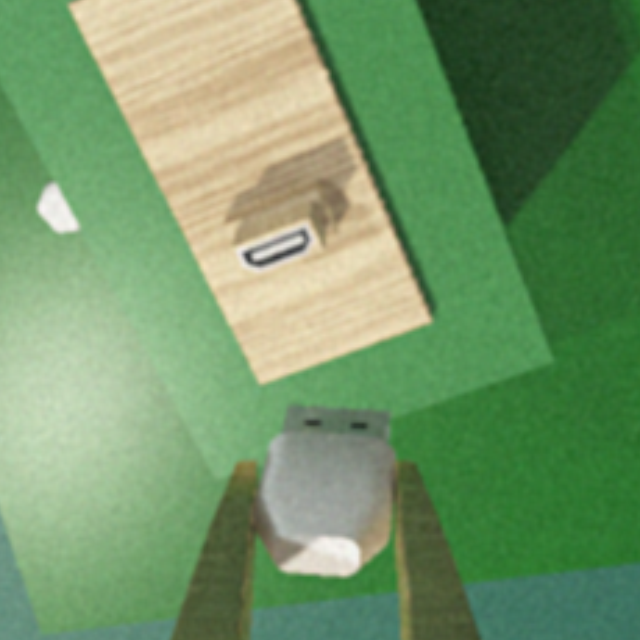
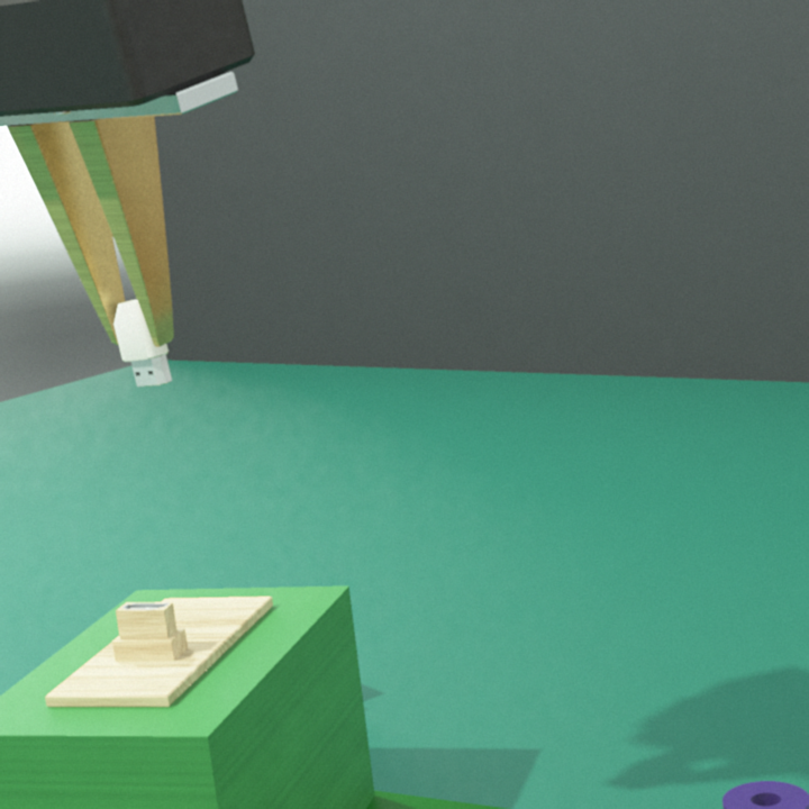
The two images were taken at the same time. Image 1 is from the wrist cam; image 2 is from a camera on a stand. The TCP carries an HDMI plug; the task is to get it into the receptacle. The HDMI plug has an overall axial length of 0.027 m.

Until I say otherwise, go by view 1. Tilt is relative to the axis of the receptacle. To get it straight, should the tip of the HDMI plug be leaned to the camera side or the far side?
Lean it 3° to the far side.

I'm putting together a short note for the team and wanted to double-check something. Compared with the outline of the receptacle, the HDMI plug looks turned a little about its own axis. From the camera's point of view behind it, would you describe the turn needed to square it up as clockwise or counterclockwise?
Counterclockwise

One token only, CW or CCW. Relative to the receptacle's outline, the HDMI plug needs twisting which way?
CCW

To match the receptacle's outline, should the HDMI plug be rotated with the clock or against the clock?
against

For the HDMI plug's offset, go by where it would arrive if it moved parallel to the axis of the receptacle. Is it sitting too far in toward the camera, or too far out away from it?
Too far in toward the camera

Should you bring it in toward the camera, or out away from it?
Out away from it

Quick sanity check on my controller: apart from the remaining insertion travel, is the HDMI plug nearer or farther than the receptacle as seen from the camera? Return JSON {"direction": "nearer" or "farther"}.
{"direction": "nearer"}

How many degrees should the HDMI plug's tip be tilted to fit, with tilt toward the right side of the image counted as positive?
-5°

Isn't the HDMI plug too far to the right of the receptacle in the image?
Yes

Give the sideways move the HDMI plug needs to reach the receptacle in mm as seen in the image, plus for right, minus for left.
-12 mm

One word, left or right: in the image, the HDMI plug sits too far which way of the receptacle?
right
